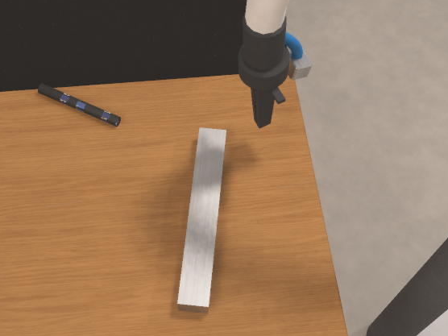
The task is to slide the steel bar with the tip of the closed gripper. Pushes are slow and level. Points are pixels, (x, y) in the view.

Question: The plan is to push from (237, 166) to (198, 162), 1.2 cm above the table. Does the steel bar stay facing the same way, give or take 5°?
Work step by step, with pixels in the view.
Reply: In the view, it goes mostly left.
The center of mass is at (203, 215).
The push's line passes above the center of mass.
Pushing left, above the center of mass, turns it counterclockwise.
Answer: No
